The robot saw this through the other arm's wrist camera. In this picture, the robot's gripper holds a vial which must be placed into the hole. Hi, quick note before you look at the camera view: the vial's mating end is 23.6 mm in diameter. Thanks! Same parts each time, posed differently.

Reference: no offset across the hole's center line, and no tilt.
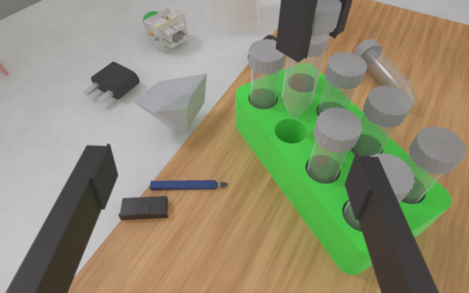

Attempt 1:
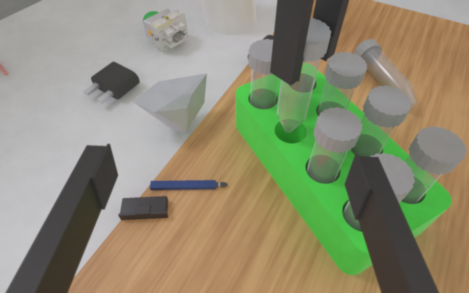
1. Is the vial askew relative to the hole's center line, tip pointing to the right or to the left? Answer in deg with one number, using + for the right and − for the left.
0
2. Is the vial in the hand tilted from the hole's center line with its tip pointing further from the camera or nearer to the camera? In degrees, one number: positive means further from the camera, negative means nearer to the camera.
0
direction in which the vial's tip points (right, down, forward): [0.01, 0.60, 0.80]

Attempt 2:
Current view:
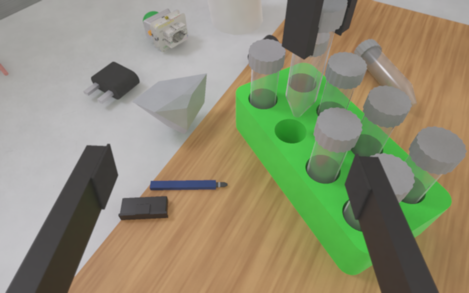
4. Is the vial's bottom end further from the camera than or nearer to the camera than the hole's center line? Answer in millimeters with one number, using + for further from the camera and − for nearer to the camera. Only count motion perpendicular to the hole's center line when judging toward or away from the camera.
+1.6
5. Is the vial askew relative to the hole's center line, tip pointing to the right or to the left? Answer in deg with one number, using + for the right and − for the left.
0
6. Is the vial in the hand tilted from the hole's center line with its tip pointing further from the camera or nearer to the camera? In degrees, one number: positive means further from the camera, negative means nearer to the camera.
-1
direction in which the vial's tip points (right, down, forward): [-0.01, 0.62, 0.78]

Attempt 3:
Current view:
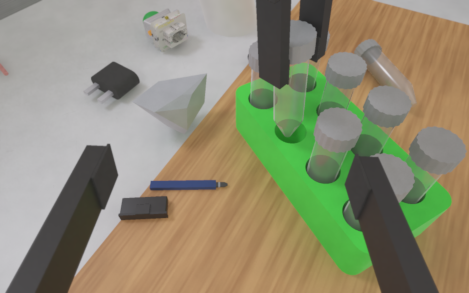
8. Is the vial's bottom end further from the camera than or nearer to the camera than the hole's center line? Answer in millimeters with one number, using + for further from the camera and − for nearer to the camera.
-5.4
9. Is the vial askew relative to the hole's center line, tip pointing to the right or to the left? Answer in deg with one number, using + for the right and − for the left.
+5
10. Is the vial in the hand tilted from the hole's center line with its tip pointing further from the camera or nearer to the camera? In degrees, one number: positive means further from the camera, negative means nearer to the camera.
0
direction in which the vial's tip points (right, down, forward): [0.09, 0.62, 0.78]

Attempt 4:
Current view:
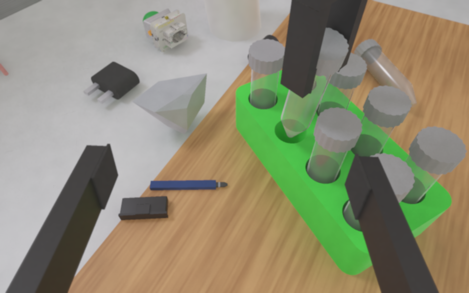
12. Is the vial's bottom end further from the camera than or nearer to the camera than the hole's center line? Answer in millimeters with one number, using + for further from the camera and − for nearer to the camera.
-7.3
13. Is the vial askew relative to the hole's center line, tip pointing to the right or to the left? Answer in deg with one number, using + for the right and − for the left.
-5
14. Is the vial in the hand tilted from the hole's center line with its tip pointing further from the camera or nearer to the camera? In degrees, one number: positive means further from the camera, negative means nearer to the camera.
+4
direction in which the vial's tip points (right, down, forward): [-0.06, 0.53, 0.85]

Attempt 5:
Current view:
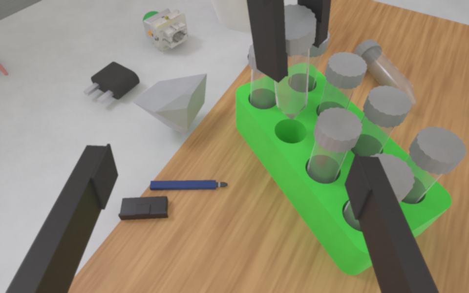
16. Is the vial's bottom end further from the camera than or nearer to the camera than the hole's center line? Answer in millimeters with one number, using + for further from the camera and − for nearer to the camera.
+1.8
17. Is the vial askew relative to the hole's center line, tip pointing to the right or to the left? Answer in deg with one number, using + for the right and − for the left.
+7
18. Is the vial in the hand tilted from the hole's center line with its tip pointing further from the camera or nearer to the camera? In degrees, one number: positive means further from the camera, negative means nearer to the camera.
+10
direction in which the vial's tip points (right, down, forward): [0.16, 0.48, 0.86]

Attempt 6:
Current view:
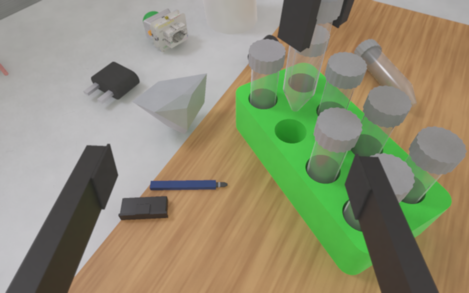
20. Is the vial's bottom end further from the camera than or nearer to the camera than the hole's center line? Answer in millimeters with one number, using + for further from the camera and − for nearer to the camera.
0.0
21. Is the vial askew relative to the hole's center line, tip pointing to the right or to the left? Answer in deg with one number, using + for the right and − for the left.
0
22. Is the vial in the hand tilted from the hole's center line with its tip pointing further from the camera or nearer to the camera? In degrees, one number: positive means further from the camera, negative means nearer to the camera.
0
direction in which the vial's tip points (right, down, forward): [0.00, 0.60, 0.80]

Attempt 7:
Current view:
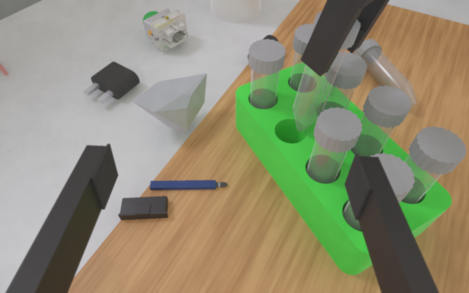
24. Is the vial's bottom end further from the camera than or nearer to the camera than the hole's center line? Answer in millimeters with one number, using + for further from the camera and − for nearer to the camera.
+3.0
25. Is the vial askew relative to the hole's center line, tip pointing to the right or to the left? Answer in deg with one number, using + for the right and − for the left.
-5
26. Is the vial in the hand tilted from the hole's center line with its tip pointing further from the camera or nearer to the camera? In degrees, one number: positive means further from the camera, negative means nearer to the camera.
-9
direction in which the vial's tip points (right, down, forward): [-0.12, 0.70, 0.71]
